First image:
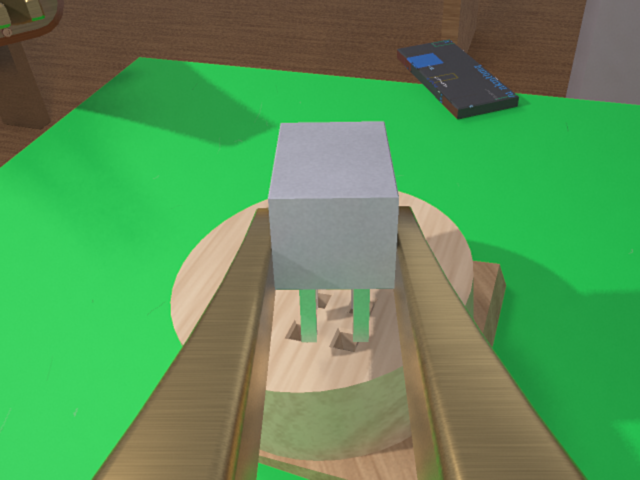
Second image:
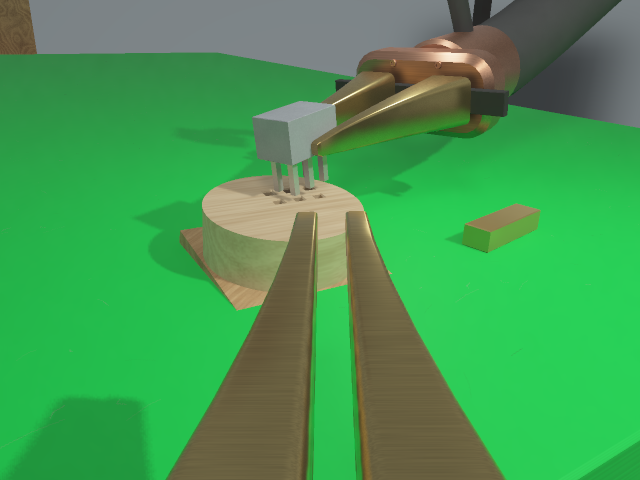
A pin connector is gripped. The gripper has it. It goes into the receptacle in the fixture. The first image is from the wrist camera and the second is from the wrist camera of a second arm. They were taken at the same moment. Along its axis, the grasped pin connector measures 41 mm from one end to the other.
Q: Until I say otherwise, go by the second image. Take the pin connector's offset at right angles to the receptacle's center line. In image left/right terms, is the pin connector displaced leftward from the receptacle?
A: No
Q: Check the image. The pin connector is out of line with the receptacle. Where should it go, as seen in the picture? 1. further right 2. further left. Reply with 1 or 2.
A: 2
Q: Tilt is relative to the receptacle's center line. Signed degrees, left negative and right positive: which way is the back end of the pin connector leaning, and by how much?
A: -9°
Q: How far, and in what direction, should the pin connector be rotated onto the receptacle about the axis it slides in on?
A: 21 degrees clockwise
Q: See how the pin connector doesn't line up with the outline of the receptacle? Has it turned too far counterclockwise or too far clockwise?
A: counterclockwise
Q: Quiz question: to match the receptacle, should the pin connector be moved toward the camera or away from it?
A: Toward it
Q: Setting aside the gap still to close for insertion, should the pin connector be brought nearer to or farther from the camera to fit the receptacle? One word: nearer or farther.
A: nearer
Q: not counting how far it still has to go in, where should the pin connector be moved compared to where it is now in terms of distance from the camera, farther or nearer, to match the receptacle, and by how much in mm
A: nearer, 4 mm
